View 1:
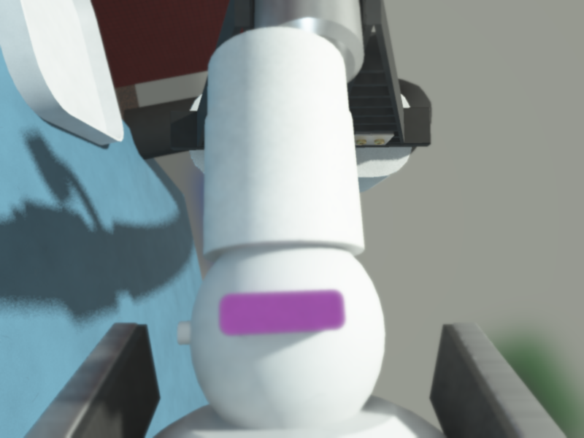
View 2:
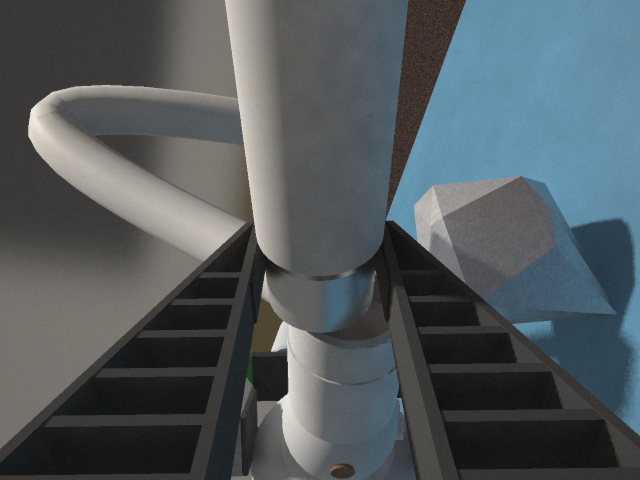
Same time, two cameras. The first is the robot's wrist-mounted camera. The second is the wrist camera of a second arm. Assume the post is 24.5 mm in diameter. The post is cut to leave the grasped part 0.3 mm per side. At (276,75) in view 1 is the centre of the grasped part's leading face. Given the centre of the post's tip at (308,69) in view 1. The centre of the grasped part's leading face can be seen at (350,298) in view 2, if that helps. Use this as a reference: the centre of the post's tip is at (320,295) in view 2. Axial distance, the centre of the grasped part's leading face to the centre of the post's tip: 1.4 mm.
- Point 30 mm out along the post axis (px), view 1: (312,195)
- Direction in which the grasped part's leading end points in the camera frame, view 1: [-0.05, -0.97, 0.24]
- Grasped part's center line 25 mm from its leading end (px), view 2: (344,361)
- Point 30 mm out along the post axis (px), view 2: (321,364)
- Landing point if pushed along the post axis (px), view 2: (350,294)
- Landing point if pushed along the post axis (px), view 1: (276,70)

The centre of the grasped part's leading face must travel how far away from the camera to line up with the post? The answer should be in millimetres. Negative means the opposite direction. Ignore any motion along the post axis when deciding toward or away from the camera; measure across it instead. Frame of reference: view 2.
0

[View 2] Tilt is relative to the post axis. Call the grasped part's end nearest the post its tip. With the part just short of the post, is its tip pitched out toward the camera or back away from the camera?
Back away from the camera

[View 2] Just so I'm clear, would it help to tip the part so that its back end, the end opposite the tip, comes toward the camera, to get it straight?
No

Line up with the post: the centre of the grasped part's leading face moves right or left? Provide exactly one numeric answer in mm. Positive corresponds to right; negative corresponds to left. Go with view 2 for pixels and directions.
-7

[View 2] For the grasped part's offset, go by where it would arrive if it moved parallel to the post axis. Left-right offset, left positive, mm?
-7 mm

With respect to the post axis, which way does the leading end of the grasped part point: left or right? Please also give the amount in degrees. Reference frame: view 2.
1.7 deg right

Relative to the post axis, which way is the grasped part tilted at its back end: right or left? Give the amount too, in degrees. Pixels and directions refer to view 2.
1.7 deg left

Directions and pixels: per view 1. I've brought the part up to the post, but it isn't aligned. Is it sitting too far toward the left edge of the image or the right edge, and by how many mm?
The left edge, 7 mm

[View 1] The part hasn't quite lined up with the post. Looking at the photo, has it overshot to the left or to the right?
It has overshot to the left.
